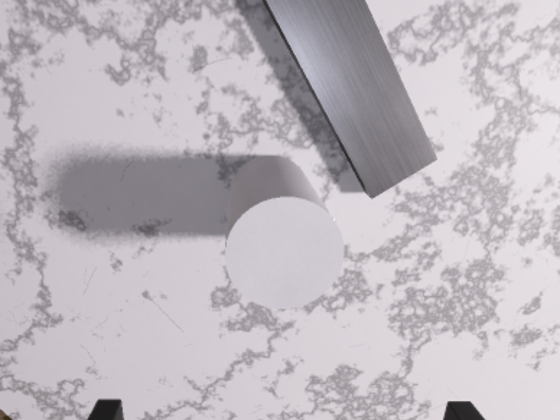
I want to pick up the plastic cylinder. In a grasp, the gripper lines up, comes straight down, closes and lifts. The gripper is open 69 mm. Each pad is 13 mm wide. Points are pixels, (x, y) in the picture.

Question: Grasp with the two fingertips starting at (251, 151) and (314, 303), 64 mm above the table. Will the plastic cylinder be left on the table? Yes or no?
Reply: No
